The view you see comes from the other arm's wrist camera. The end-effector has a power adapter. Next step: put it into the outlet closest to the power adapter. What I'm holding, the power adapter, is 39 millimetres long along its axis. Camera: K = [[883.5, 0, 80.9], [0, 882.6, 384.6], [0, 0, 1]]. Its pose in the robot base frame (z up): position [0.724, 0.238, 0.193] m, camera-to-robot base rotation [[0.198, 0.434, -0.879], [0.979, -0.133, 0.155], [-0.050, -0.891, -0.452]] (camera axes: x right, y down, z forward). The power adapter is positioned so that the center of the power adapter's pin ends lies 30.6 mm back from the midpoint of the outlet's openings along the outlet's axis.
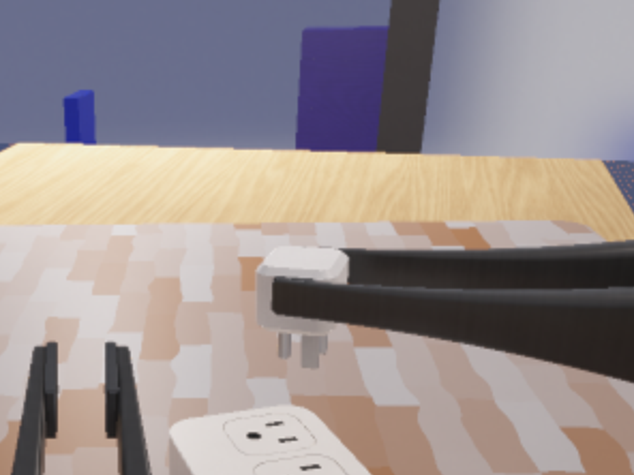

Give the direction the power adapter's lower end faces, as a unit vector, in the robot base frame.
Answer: [0.01, 0.04, -1.00]

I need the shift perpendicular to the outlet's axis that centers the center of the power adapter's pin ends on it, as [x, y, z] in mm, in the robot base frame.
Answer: [-0.7, -10.6, 0.0]

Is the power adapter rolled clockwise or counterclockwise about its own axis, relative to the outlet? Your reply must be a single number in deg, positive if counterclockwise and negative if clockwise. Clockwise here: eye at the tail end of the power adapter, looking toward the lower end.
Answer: -38

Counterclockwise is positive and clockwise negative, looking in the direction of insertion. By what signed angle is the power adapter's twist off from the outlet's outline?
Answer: -38°

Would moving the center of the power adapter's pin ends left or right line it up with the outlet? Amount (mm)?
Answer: 9.9 mm left

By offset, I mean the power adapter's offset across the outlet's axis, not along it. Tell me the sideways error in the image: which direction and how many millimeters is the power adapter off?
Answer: Right, 9.9 mm

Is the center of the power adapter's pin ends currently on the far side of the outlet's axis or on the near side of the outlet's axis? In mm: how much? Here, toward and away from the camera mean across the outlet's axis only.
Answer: 3.7 mm to the far side

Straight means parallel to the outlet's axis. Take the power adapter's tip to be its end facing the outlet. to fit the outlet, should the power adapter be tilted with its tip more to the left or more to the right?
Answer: left

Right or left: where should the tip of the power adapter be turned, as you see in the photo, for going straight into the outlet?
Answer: left

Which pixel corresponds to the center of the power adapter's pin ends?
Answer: (300, 359)

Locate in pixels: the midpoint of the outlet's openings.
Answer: (268, 433)

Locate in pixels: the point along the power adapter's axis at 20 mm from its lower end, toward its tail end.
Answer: (301, 308)

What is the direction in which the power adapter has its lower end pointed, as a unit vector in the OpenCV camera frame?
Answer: [0.09, 0.89, 0.45]
